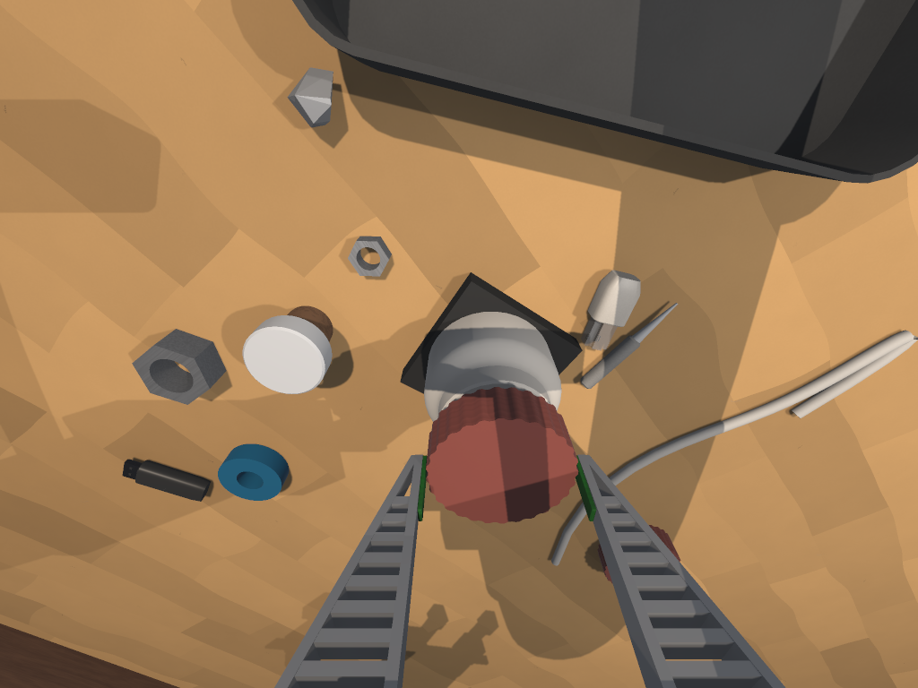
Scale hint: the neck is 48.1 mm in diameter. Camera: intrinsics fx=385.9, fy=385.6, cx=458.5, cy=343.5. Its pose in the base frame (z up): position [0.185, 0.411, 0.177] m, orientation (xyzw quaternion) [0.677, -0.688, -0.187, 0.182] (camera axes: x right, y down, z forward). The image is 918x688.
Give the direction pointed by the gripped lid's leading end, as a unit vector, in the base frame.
[0.00, 0.00, -1.00]
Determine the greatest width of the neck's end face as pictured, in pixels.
113
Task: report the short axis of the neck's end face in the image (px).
85
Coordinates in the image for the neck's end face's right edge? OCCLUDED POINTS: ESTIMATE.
(553, 423)
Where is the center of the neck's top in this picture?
(496, 429)
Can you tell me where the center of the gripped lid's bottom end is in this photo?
(497, 442)
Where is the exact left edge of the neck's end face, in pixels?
(440, 435)
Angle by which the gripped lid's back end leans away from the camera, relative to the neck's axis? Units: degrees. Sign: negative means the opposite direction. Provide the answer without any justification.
0
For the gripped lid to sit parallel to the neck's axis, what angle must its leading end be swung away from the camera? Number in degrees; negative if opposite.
0
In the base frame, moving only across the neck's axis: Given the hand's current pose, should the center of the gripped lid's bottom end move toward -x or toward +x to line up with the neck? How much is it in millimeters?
0.1 mm -x
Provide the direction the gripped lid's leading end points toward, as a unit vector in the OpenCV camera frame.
[0.00, -0.51, 0.86]
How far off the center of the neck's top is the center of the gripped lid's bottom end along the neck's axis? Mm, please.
7.2 mm
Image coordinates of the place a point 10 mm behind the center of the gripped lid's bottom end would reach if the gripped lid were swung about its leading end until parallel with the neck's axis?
(499, 461)
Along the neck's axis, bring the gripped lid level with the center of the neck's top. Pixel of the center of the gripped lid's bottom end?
(496, 429)
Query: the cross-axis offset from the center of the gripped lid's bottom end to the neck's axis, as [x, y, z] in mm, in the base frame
[-0.1, 0.0, 0.0]
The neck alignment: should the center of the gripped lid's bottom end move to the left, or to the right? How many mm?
0.0 mm
